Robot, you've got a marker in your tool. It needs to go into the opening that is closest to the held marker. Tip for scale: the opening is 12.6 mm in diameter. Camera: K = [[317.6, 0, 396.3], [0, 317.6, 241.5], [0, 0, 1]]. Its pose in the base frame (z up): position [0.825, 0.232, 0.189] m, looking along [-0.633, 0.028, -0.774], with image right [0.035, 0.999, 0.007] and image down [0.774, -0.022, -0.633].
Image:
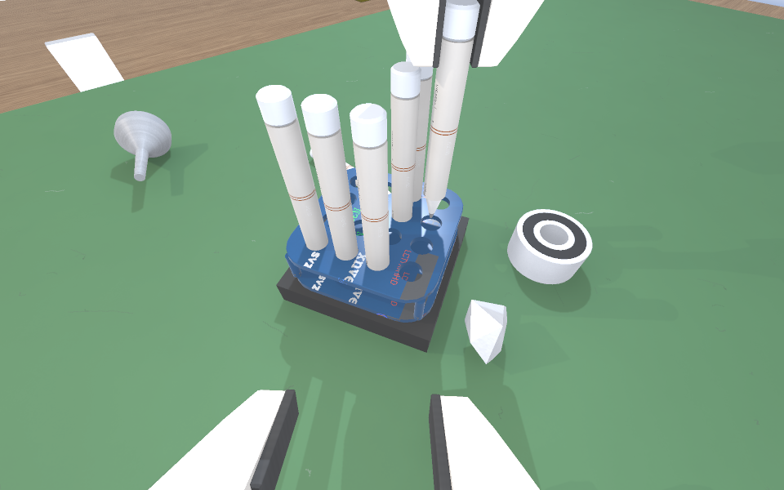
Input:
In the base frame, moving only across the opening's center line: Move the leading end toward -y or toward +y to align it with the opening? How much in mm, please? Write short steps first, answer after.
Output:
Move to the right ≈ 0.7 mm, along [0.20, 0.98, 0.00]
Move further from the camera ≈ -3.7 mm, along [-0.98, 0.20, 0.00]
y: 0.7 × 0.98 + -3.7 × 0.2 = -0.1 mm
So: -y, 0.1 mm
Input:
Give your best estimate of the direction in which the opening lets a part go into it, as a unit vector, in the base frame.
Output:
[0.00, 0.00, -1.00]
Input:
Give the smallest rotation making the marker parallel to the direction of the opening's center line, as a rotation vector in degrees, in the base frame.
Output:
[0, -1, 0]
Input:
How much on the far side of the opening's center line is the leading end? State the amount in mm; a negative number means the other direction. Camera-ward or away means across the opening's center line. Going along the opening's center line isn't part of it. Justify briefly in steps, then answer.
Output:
Leading end at (430, 217), opening at (431, 222)
Gap along the axis ≈ 0.5 mm
Pushed straight in, it lands at (430, 218)
Its miss has a component of 4.6 px further from the camera
Scale that way ≈ 1.24 px/mm
Offset = 4.6 / 1.24 = 3.7 mm
So: 3.7
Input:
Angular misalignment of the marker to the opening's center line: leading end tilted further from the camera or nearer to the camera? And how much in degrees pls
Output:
0 deg
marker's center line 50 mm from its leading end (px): (441, 144)
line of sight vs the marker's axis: 44 deg
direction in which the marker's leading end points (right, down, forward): [-0.02, 0.63, 0.78]
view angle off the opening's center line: 43 deg
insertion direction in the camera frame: [-0.01, 0.63, 0.77]
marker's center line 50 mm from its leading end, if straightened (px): (440, 143)
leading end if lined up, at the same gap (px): (431, 222)
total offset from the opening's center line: 3.7 mm
